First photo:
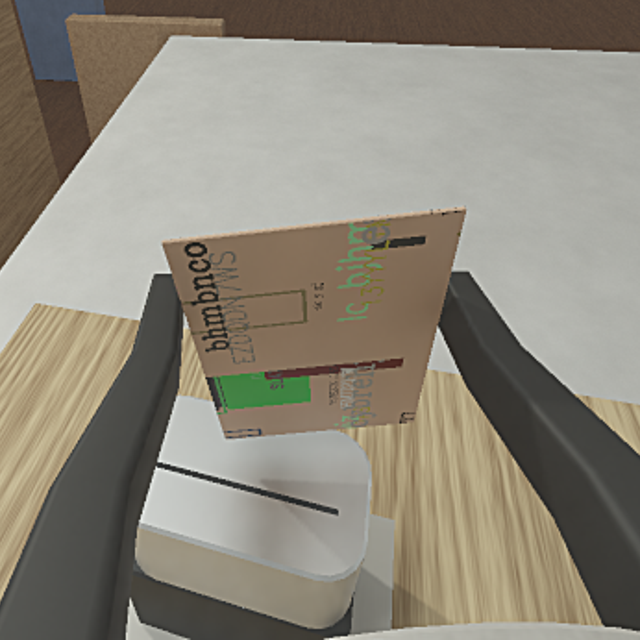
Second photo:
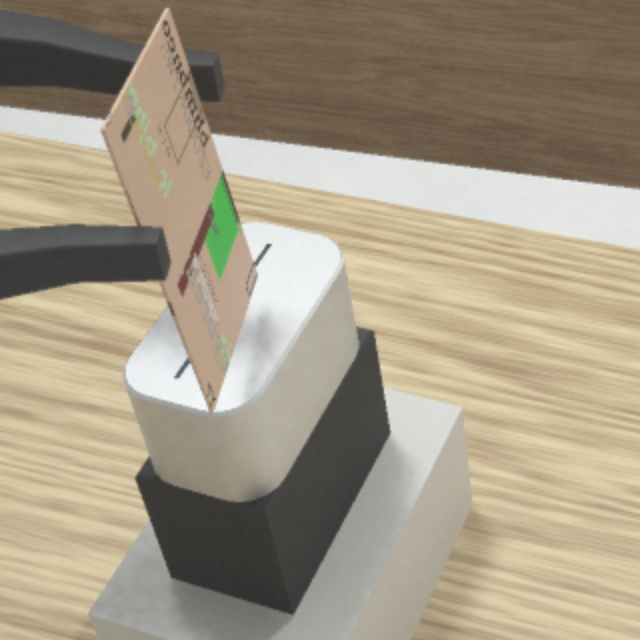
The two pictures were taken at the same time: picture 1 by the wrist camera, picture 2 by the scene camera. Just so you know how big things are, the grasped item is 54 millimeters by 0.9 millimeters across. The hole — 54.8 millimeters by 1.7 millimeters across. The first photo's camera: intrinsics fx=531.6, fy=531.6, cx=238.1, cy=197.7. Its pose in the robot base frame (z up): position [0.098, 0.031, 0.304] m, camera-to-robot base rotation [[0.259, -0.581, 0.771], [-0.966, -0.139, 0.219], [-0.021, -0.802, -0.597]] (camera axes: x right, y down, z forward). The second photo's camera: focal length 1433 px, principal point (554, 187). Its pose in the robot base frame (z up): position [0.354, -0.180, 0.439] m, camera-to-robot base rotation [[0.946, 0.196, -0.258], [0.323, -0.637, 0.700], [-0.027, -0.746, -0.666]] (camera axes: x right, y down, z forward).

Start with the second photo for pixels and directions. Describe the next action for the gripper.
Swing the grasped item's upper end 4° right and 8° toward the camera, pivoting on its tip. Twist it 17° clockwise, as seen from its upper end. Move the grasped item 0.6 mm left and 24.7 mm away from the camera. Then push it straight in.
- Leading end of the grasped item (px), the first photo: (318, 429)
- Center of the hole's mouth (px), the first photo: (241, 486)
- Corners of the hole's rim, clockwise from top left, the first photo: (155, 460), (336, 508), (335, 515), (153, 466)
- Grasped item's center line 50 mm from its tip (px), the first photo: (315, 335)
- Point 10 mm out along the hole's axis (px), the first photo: (241, 469)
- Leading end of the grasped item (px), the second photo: (235, 341)
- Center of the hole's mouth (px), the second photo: (224, 308)
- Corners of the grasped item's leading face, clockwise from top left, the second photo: (254, 279), (257, 279), (214, 410), (211, 410)
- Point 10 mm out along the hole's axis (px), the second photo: (218, 283)
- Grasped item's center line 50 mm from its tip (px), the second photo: (181, 189)
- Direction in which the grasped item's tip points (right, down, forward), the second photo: [0.14, 0.80, 0.58]
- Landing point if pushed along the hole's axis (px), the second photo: (243, 369)
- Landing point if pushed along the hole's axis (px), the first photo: (316, 450)
